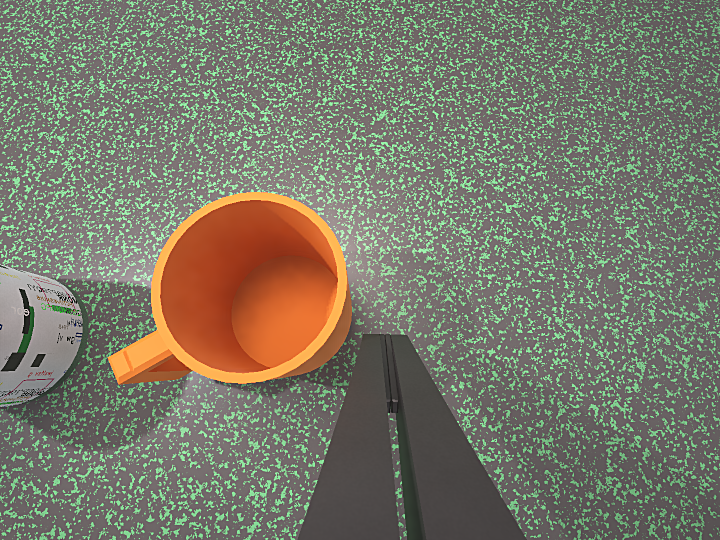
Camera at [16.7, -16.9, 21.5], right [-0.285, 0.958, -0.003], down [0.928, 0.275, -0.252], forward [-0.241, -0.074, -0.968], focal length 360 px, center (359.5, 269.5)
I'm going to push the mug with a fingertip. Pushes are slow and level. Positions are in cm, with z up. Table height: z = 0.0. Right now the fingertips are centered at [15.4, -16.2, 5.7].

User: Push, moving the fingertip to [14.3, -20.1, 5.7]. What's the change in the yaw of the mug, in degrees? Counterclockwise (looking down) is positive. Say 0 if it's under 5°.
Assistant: 11

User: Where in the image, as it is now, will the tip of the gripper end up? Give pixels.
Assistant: [307, 290]

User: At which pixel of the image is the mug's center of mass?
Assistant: [266, 307]

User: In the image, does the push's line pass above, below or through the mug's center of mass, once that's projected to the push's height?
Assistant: Above it

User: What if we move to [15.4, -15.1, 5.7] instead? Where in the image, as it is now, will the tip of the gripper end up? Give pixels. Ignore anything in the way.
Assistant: [409, 346]

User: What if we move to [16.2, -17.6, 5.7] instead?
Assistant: [349, 346]

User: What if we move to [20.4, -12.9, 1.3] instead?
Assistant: [416, 458]

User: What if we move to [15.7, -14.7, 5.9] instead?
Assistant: [417, 355]

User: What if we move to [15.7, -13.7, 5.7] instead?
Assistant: [440, 364]

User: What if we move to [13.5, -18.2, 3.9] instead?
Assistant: [354, 292]

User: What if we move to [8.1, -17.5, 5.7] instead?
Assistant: [398, 183]

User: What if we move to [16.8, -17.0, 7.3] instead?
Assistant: [356, 367]
